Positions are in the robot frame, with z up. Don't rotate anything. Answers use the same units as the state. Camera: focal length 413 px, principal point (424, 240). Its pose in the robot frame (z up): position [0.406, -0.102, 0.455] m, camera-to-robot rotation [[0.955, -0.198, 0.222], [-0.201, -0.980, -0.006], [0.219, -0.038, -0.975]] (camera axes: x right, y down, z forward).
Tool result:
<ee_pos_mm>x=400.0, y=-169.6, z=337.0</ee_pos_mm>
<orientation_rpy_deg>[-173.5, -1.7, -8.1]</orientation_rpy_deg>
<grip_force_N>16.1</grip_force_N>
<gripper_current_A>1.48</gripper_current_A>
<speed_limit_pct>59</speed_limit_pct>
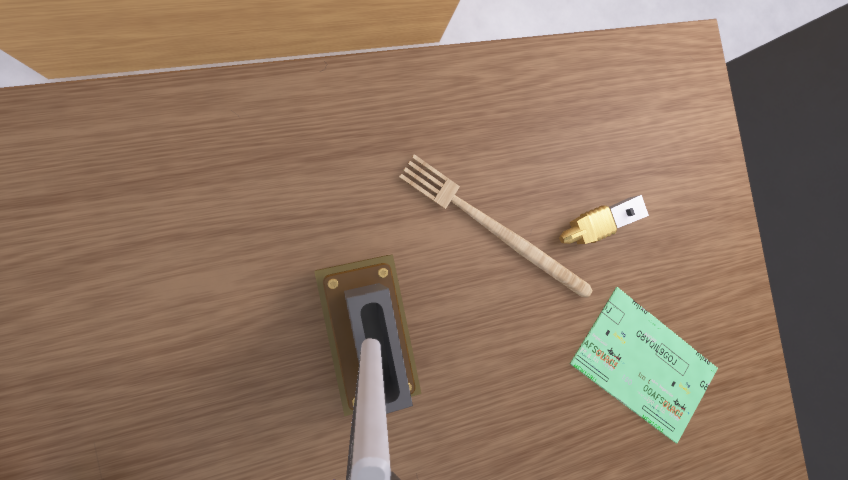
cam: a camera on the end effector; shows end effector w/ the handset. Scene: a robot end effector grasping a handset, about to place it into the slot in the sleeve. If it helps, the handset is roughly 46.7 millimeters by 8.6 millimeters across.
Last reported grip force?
16.1 N

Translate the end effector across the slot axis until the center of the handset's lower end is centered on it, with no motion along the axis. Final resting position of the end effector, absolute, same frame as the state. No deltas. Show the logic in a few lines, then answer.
Now at x=400.0, y=-169.6, z=337.0
Move by x=10.3, y=12.2, z=0.0
x: 400.0 + 10.3 = 410.3
y: -169.6 + 12.2 = -157.4
z: 337.0 + 0.0 = 337.0
Final answer: x=410.3, y=-157.4, z=337.0

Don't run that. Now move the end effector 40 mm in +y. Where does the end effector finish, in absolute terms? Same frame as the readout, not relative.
x=400.0, y=-129.6, z=337.0
